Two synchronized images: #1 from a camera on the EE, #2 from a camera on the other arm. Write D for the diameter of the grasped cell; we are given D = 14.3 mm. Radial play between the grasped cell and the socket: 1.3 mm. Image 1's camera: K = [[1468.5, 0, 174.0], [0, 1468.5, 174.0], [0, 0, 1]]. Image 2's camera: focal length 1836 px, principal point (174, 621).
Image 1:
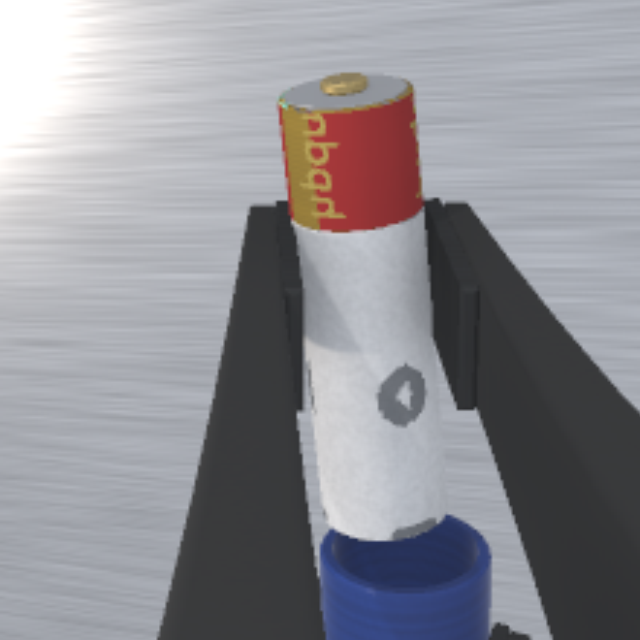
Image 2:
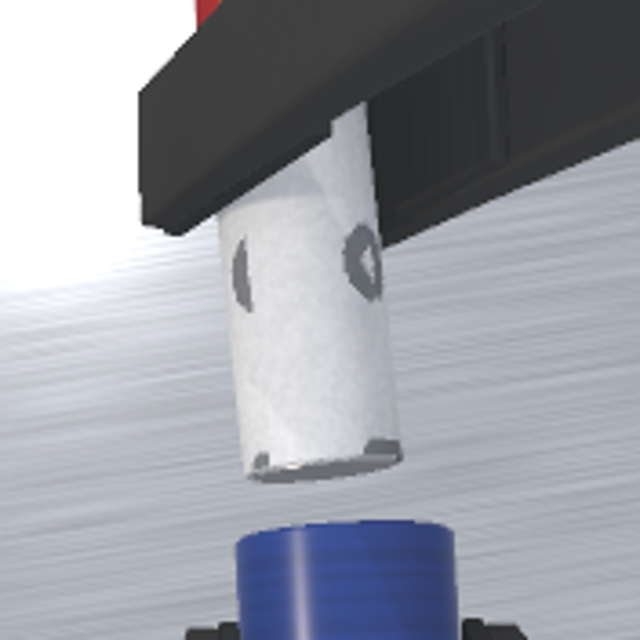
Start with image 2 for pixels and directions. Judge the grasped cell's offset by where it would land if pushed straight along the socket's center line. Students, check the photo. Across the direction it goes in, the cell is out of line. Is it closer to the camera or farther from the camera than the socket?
Closer

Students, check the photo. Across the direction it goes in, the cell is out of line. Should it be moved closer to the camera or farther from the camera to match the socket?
Farther

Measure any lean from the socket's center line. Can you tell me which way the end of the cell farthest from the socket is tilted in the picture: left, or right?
Left

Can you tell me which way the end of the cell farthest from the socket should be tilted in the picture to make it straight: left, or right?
Right

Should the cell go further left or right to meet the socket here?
right

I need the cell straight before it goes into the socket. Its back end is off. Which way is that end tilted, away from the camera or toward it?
Toward the camera.

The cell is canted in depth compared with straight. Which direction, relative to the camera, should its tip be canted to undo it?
Toward the camera

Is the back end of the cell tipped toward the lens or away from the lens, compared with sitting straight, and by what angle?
Toward the lens, 2.5°
